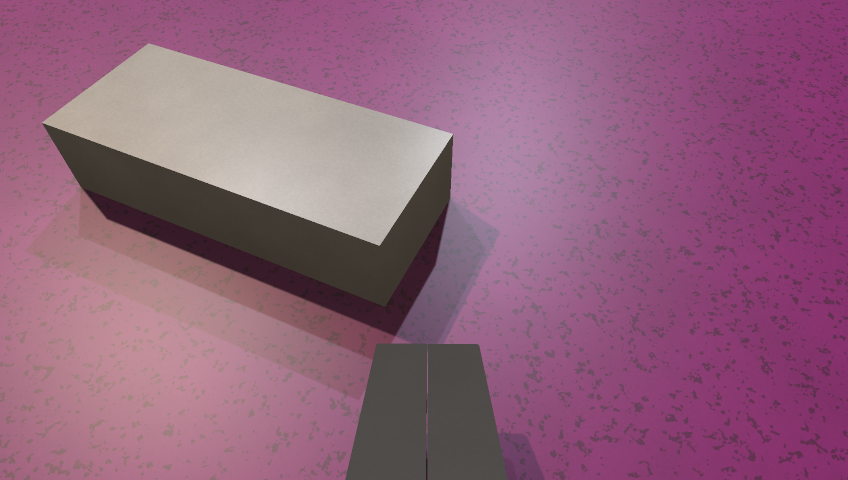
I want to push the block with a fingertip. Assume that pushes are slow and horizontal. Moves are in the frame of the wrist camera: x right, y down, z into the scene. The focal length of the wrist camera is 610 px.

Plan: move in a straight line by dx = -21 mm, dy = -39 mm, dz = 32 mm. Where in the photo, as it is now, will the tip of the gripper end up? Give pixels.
(355, 226)

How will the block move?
It slides, and turns counterclockwise by about 10° (seen from above).

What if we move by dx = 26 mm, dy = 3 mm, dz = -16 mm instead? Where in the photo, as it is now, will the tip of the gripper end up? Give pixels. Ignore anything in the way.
(547, 415)
